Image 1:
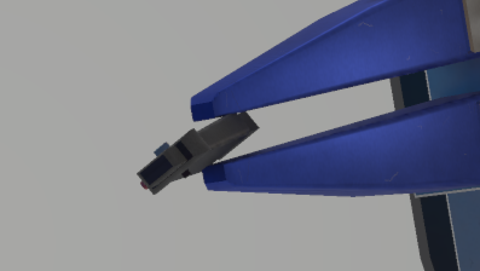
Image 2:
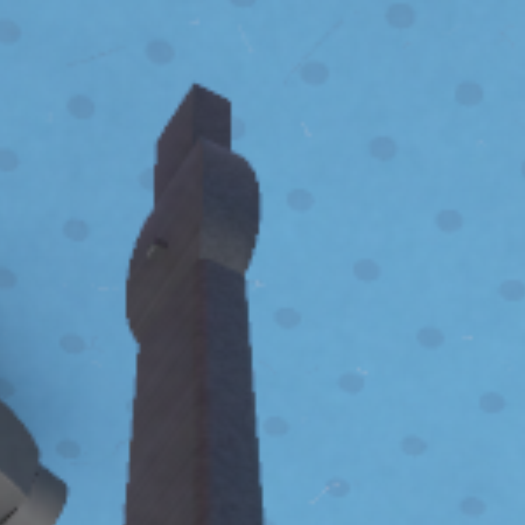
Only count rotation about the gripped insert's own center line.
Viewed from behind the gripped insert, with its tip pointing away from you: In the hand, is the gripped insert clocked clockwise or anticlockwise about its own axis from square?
Clockwise
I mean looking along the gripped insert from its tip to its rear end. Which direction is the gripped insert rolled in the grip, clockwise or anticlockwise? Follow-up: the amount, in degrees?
29° anticlockwise
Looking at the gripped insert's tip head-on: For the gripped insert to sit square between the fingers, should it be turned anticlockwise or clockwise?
Clockwise
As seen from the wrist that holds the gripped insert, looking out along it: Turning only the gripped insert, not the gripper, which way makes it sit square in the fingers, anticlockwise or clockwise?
Anticlockwise
